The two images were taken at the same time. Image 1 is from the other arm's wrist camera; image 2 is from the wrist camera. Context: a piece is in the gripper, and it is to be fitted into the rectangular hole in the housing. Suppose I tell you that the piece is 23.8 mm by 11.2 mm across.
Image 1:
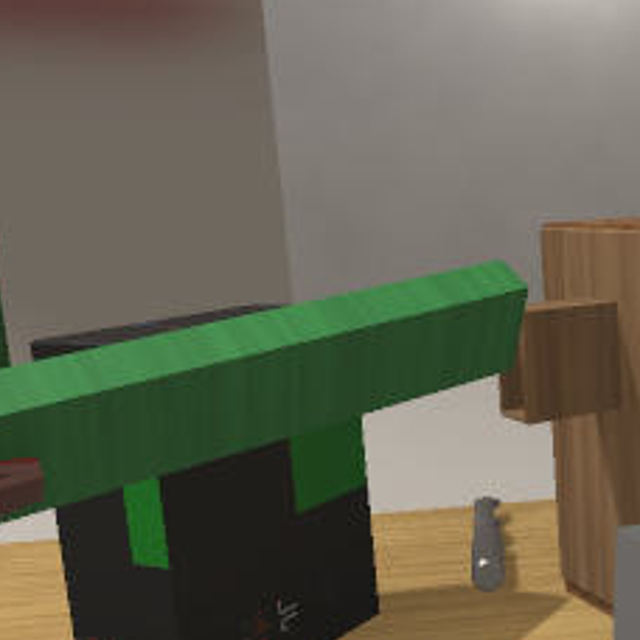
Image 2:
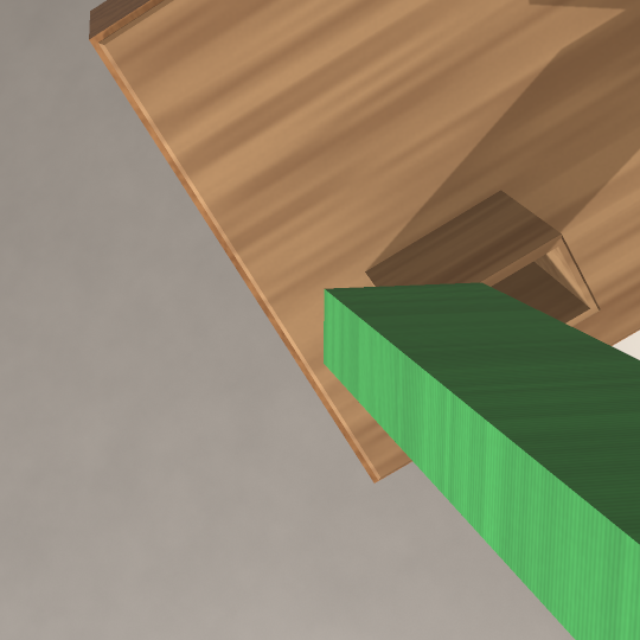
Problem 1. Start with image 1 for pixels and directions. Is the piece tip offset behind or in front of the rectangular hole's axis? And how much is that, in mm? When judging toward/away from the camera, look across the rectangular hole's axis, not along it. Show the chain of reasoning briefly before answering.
Image 1: leading end at x=509, y=314, rectangular hole at x=509, y=365
Image 2: leading end at x=401, y=321, rectangular hole at x=504, y=319
Let g be the gap along the axis, d the offset away from image 1's camera, and s the offset downward in image 1
s ≈ -11.9 mm
In image 1 it looks -1.7 mm out along the axis: 0.9 g + 0.44 d + 0.01 s = -1.7
In image 2 it looks -9.7 mm out along the axis: 0.49 g + 0.87 d + 0.06 s = -9.7
Solving: g = 4.5 mm, d = -12.9 mm
Answer: in front, 12.9 mm
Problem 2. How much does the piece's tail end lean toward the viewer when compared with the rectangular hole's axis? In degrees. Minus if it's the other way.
+5
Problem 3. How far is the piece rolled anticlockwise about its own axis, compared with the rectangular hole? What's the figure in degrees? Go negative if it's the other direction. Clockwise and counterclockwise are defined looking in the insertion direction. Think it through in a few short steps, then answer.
Across its leading end, its midline runs from x=502, y=352 to x=517, y=275
Matched to the rectangular hole, that would run from x=517, y=361 to x=501, y=267
So it's rolled about 32° clockwise
Answer: -32
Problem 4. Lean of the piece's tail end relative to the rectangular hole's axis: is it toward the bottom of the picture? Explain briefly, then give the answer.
Leading end at x=509, y=314
50 mm back along its center line: x=299, y=369
If it were straight, that would be at x=285, y=340
The difference has a component of 30.9 px toward the bottom of the picture
At about 5.0 px/mm, that's 30.9 / 5.0 = 6.2 mm
Its tail end leans asin(6.2 / 50) = 7° that way, so its leading end points toward the top of the picture
Answer: yes
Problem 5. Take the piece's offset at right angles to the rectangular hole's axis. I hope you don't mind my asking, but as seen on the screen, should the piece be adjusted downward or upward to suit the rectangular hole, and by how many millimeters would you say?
Downward, 11.9 mm
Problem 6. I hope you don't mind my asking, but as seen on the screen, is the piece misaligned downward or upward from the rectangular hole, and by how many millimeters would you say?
Upward, 11.9 mm
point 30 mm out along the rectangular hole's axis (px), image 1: x=389, y=383
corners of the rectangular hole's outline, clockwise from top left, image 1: x=495, y=313, x=518, y=317, x=524, y=419, x=502, y=411
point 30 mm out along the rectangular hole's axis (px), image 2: x=585, y=403
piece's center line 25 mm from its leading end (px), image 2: x=460, y=364
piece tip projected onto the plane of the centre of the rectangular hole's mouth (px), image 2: x=393, y=310
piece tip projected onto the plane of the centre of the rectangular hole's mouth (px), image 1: x=527, y=312
